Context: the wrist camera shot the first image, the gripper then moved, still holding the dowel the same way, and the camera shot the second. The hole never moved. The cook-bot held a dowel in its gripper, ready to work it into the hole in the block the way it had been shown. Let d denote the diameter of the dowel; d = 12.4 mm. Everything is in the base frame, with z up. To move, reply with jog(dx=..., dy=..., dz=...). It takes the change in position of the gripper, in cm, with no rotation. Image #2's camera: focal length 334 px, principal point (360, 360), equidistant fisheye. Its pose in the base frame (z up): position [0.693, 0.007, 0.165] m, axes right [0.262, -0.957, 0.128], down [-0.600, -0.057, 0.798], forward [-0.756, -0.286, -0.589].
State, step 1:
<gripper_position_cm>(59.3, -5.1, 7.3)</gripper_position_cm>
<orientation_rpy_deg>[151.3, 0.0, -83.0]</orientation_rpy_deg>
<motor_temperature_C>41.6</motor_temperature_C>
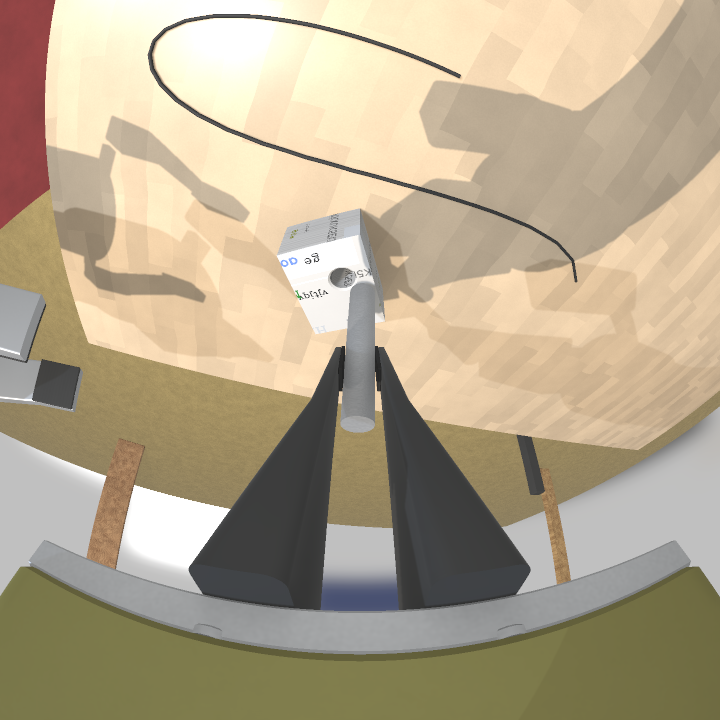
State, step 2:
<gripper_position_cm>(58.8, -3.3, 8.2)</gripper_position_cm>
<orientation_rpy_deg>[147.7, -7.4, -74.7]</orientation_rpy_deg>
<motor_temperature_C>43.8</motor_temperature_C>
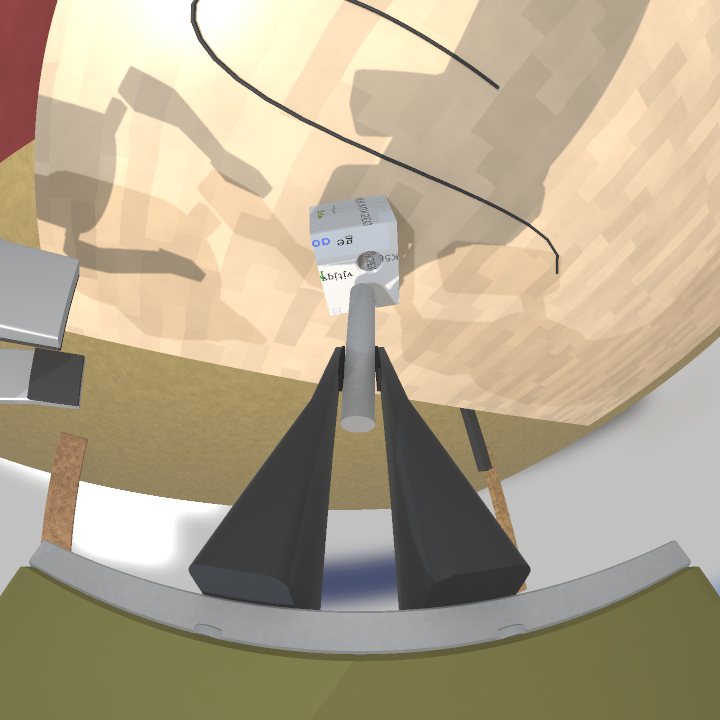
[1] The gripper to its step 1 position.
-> jog(dx=0.5, dy=-1.8, dz=-0.9)
